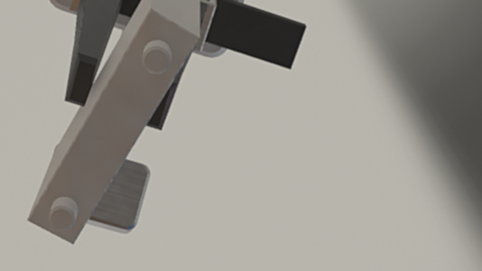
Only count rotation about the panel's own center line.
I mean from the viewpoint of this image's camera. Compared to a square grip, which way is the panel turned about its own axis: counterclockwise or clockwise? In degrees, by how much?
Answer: clockwise, 13°
